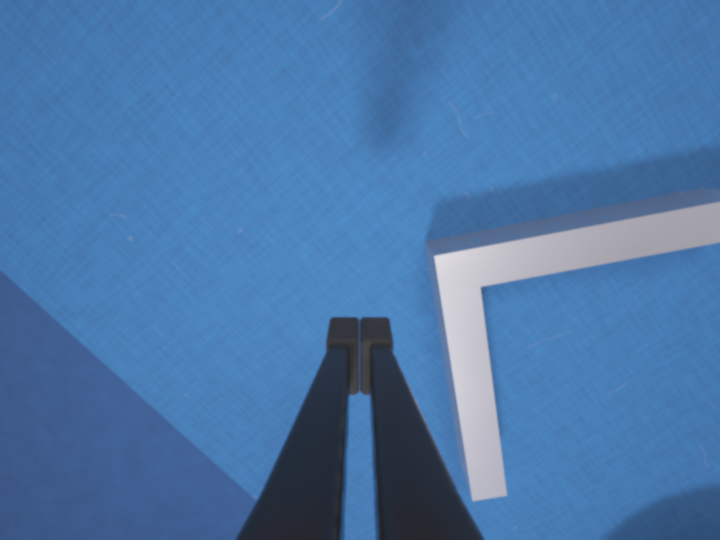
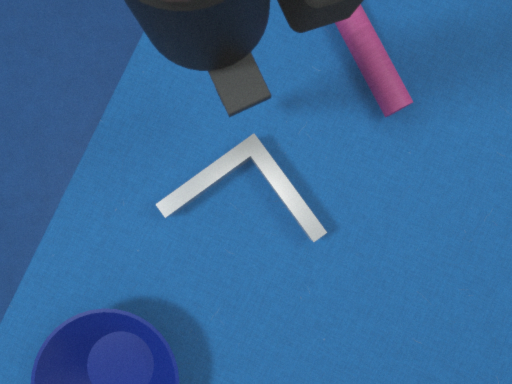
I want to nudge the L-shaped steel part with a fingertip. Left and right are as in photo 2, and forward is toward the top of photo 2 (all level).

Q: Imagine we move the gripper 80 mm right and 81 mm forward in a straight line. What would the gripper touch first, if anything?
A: Nothing
